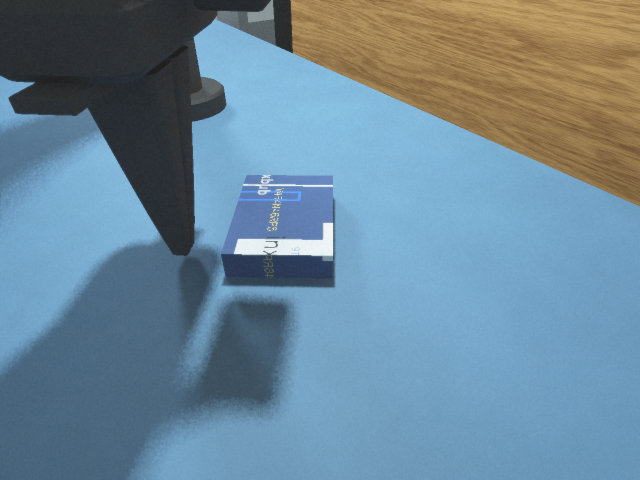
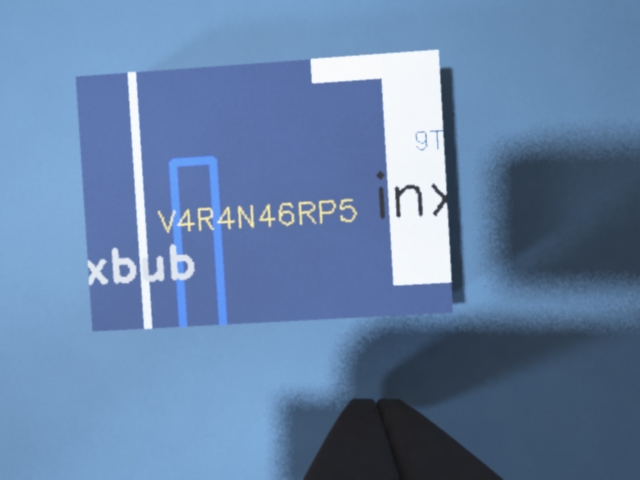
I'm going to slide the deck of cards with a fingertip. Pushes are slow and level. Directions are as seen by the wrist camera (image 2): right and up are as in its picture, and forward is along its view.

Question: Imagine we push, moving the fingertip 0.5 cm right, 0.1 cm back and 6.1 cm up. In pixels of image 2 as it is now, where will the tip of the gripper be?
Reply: (393, 190)

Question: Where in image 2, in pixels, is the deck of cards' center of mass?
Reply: (267, 196)

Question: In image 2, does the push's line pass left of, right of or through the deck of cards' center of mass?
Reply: Right of it

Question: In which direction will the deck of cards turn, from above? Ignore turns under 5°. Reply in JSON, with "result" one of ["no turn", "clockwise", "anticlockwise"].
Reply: {"result": "anticlockwise"}

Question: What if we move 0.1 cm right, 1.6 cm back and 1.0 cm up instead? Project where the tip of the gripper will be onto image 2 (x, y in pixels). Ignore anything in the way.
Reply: (387, 396)
